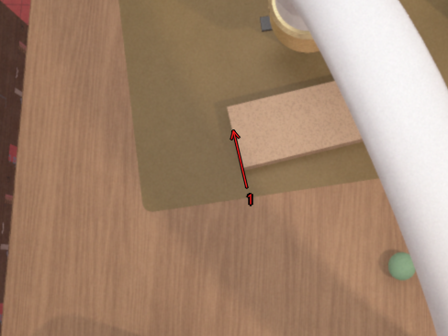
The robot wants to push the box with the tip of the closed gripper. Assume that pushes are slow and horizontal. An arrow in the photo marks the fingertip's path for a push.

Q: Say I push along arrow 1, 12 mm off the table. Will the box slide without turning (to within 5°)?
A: No.
